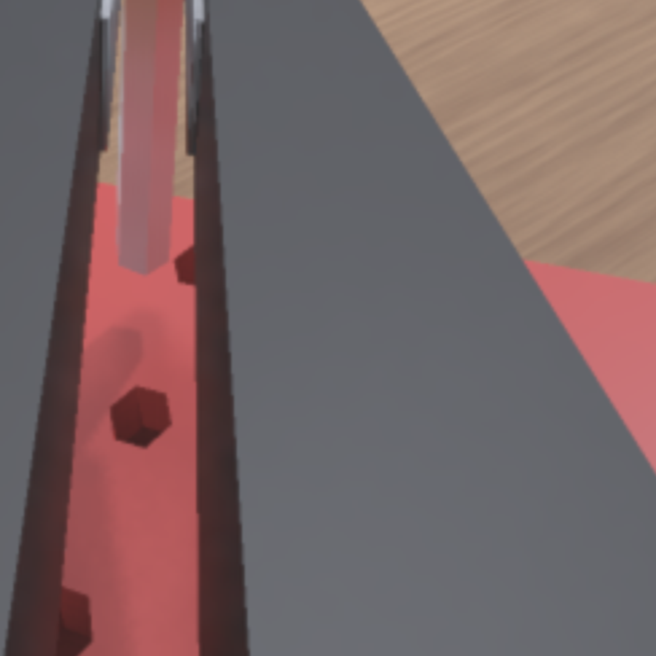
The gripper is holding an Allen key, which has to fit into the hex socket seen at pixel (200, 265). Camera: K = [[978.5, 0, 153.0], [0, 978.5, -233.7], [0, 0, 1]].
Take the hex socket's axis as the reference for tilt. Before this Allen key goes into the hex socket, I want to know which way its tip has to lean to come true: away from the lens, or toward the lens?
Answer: Toward the lens
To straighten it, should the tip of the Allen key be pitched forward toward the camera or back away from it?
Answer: The tip should be pitched forward toward the camera.
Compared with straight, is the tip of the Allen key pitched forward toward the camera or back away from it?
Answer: The tip is pitched back away from the camera.
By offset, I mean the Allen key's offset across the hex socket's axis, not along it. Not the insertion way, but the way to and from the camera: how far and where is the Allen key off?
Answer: 7.3 mm too close to the camera
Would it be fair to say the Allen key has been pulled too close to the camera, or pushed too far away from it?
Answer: pulled
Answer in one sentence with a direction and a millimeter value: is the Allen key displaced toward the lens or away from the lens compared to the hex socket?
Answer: It is displaced 7.3 mm toward the lens.
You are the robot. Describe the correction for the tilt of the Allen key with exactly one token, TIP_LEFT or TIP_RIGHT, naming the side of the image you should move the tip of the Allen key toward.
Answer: TIP_RIGHT
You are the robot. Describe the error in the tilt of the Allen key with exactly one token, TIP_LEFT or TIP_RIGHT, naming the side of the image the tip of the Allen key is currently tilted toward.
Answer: TIP_LEFT
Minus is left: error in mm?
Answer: -7.9 mm
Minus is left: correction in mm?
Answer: 7.9 mm
